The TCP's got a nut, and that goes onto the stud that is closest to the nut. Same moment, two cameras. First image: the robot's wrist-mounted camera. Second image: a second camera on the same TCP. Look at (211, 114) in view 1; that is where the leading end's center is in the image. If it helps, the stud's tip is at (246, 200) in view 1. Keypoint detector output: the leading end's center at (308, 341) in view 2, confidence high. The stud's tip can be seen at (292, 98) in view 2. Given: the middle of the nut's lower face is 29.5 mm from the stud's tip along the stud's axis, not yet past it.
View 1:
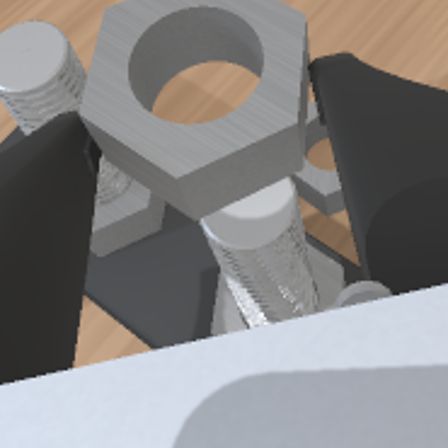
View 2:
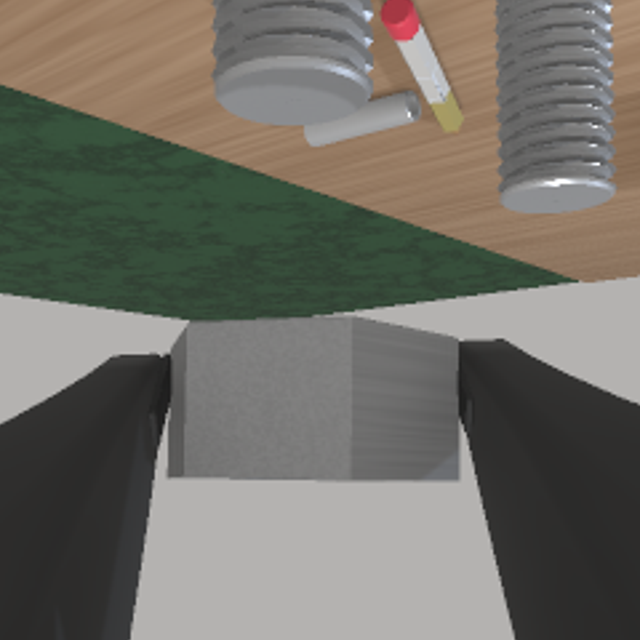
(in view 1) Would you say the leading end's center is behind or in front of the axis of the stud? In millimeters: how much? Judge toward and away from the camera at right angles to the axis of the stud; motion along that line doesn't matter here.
3.2 mm behind
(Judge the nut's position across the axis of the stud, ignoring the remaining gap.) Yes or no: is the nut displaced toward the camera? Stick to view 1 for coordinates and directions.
No
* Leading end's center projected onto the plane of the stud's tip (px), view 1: (236, 187)
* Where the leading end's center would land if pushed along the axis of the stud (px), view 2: (307, 108)
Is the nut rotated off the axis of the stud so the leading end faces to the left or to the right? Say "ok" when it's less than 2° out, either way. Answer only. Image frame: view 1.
ok
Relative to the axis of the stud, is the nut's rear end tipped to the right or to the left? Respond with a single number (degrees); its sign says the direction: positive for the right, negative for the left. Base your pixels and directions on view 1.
1
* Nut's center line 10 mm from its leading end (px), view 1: (202, 85)
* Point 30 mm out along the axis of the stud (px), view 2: (293, 343)
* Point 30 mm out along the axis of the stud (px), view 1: (223, 126)
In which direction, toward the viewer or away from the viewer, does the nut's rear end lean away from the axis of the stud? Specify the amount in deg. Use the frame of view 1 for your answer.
2° toward
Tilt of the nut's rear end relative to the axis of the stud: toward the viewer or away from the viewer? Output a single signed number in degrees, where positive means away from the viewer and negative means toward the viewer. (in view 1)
-2
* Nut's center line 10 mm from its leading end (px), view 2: (307, 422)
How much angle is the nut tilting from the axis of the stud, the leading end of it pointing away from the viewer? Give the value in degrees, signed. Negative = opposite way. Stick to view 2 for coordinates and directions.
2
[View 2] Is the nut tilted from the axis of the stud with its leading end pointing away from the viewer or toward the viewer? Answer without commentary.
Away
